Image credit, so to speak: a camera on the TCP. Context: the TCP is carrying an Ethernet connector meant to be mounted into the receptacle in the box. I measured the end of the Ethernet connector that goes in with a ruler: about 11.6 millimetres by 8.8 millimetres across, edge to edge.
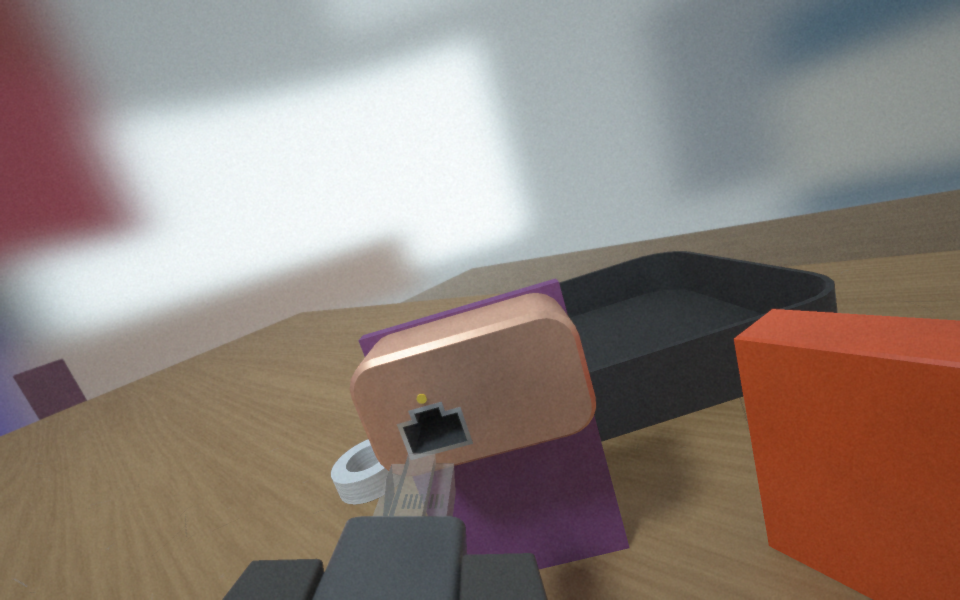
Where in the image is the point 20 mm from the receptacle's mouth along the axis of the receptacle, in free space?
[420, 503]
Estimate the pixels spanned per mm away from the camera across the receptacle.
4.3
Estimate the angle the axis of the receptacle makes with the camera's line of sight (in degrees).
33
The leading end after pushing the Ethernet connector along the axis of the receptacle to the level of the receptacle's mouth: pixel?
[430, 449]
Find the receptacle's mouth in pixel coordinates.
[435, 433]
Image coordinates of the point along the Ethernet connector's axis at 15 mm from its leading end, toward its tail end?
[408, 545]
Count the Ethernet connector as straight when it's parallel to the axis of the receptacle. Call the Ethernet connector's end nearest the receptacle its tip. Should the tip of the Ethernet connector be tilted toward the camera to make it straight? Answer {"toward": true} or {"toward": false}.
{"toward": false}
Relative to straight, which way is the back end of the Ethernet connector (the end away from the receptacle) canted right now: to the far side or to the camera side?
Far side
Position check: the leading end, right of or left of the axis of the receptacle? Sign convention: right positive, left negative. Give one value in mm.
0
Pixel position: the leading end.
[424, 477]
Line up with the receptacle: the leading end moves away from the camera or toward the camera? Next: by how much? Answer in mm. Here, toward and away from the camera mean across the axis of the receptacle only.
4 mm toward
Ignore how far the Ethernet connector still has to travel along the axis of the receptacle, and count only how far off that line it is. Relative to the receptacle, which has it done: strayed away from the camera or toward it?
away
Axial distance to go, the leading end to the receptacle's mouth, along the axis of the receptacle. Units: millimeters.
9 mm
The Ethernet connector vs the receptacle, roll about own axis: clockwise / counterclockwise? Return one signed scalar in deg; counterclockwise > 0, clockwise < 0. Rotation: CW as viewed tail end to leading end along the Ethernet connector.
-15
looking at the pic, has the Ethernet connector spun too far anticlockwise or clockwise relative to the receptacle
clockwise
